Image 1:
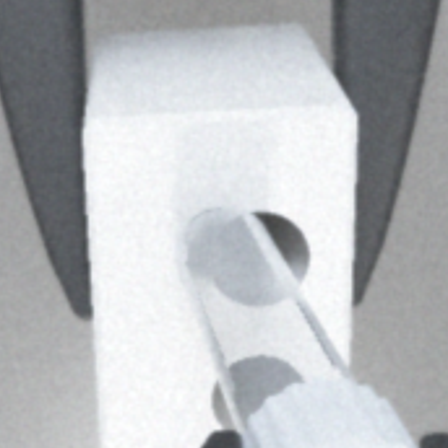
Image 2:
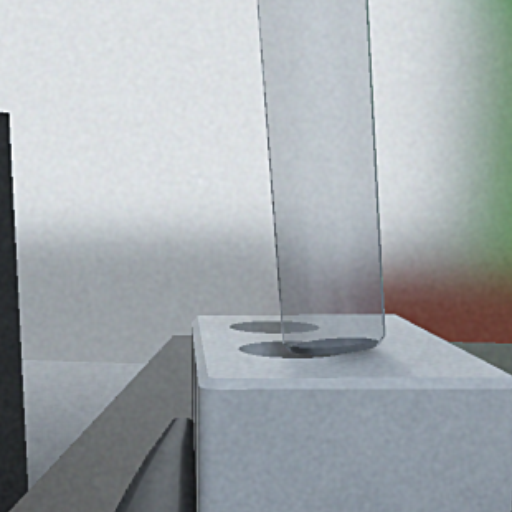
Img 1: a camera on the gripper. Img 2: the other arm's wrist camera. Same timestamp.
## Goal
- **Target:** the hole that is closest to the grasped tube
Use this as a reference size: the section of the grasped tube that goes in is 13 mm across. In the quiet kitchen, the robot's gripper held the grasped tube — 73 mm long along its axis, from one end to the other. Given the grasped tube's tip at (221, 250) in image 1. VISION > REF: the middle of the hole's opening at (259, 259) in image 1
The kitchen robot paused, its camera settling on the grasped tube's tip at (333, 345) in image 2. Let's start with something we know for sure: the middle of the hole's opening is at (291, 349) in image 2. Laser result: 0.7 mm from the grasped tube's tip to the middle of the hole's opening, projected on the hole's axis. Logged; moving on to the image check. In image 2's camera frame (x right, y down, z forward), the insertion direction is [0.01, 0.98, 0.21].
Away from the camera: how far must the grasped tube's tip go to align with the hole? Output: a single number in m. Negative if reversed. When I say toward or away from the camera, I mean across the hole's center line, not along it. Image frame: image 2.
0.0010
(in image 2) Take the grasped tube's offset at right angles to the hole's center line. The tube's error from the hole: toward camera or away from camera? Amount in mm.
Toward camera, 1.0 mm.
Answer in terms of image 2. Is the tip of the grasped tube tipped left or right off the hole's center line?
right
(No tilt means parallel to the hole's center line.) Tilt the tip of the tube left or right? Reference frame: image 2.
Left
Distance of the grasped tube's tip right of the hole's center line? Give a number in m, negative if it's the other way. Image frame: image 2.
0.0054
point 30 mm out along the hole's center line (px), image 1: (281, 346)
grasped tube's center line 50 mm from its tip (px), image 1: (297, 408)
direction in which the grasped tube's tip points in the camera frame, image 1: [-0.05, -0.45, 0.89]
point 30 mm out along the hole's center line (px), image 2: (297, 110)
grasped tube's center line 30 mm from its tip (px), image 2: (318, 104)
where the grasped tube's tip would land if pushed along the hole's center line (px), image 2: (333, 351)
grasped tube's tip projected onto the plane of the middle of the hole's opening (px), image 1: (220, 249)
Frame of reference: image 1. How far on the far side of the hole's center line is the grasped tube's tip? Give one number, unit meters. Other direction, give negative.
-0.0028
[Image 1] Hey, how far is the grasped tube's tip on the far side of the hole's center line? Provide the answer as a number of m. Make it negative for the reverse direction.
-0.0028
